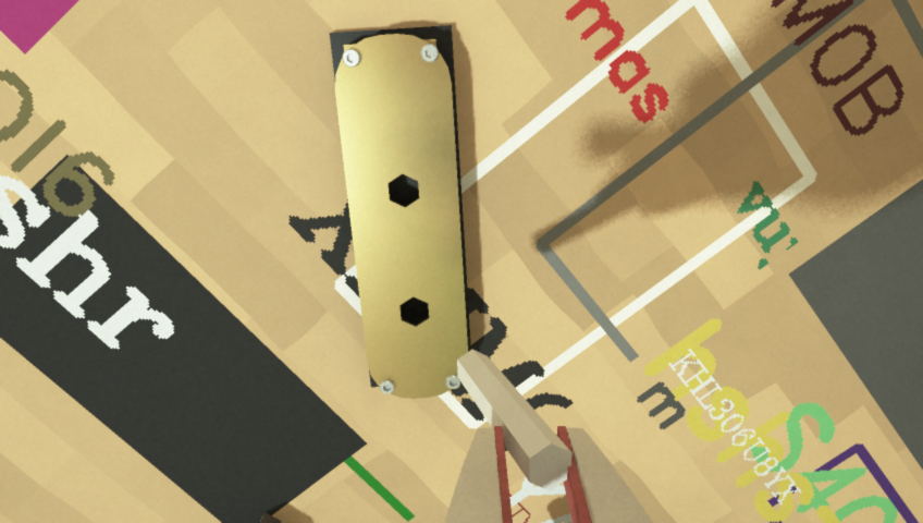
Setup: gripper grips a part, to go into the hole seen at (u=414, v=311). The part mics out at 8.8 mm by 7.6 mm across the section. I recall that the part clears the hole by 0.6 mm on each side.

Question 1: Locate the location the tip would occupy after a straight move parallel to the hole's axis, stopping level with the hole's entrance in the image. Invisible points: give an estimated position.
(462, 294)

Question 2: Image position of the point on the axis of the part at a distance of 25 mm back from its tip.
(503, 406)

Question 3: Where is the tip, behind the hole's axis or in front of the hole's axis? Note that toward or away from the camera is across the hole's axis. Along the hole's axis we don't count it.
In front

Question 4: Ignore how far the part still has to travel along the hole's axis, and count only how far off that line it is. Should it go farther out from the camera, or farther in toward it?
Farther out from the camera, 5 mm.

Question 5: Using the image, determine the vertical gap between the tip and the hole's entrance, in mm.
47

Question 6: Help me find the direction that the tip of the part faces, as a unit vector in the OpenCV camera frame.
[-0.24, -0.19, 0.95]

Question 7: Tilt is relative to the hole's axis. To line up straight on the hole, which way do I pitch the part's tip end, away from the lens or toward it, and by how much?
Toward the lens, 8°

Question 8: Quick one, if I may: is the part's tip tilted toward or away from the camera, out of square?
Away

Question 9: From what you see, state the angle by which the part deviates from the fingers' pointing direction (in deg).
16

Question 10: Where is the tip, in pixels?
(472, 366)

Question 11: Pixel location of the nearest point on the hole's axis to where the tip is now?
(411, 388)

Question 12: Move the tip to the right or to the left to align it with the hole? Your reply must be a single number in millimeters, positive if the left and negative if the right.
15

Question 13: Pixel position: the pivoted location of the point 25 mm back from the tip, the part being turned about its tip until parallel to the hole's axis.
(480, 423)

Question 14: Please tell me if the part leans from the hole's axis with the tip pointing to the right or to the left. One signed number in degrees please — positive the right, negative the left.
-12
